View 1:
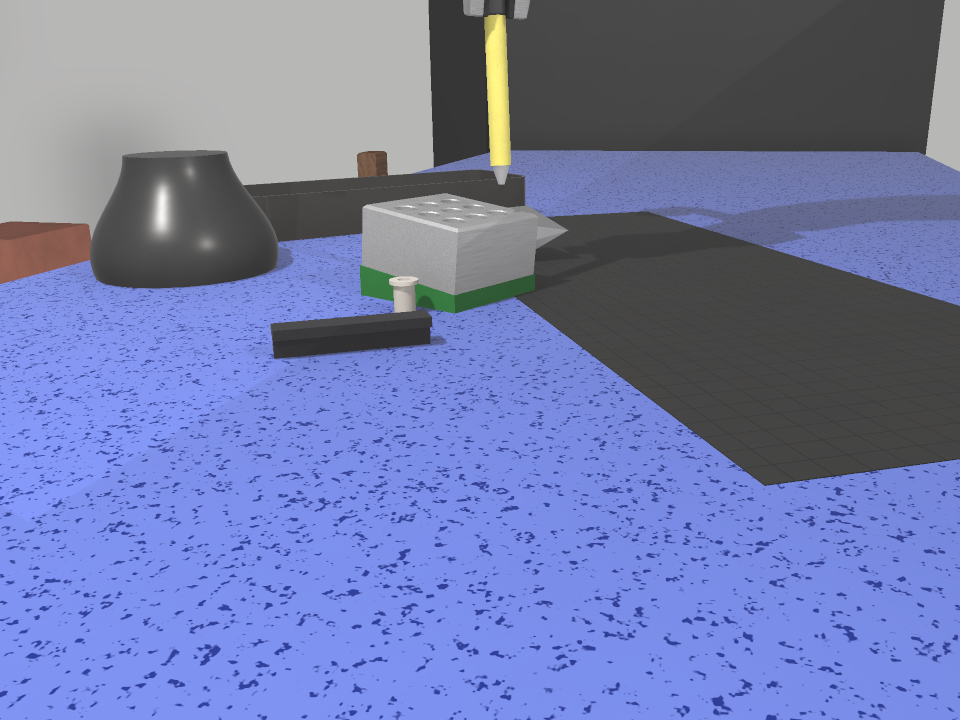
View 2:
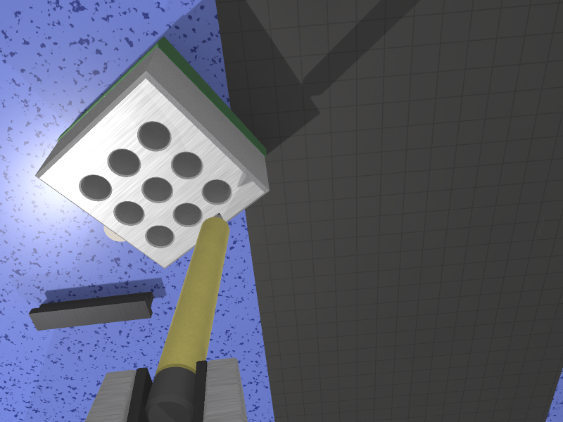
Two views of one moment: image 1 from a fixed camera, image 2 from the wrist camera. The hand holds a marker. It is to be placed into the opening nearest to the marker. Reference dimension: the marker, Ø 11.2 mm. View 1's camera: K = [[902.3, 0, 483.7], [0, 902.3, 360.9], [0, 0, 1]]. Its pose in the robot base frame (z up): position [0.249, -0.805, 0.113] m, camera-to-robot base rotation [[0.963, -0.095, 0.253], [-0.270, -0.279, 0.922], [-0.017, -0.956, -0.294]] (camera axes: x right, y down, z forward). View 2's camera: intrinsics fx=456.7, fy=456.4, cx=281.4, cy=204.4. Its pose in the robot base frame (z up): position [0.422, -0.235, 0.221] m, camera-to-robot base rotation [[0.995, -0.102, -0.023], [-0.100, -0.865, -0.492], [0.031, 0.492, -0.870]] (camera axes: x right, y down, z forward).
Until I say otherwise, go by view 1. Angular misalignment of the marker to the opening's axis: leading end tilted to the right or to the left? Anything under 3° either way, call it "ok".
Right

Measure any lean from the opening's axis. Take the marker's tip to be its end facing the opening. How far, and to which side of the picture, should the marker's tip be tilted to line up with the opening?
6° to the left

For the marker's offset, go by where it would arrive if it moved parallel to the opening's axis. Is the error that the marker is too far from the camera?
No

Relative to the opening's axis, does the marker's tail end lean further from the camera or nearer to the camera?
Further

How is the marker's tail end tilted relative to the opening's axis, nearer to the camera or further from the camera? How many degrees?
Further, 8°
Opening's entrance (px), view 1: (497, 212)
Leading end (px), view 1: (501, 190)
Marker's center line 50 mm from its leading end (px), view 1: (498, 95)
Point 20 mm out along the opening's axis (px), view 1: (500, 176)
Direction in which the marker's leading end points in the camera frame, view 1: [0.04, 0.97, 0.22]
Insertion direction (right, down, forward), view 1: [-0.06, 0.93, 0.36]
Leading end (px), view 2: (219, 214)
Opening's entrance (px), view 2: (217, 192)
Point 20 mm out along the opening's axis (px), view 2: (216, 219)
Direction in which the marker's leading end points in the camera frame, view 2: [-0.02, -0.42, 0.91]
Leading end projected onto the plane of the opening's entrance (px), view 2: (219, 197)
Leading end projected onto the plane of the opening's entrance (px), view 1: (500, 213)

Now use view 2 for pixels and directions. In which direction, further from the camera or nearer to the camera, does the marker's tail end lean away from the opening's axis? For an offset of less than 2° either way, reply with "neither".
Nearer

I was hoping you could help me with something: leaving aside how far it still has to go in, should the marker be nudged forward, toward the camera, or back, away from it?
forward

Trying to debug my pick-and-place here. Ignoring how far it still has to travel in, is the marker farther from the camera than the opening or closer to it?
Farther
